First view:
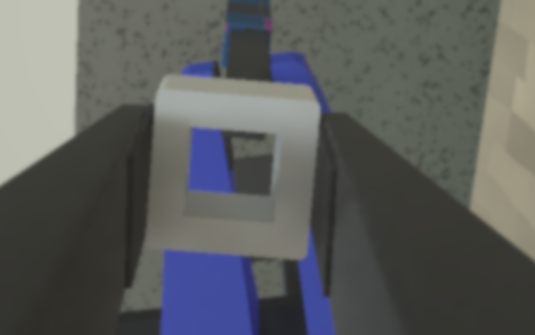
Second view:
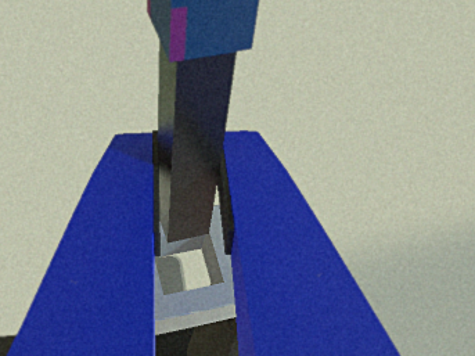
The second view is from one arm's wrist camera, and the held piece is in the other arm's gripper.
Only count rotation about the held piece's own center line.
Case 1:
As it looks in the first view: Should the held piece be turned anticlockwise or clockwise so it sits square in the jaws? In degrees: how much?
2° anticlockwise

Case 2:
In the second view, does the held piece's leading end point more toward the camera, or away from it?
toward
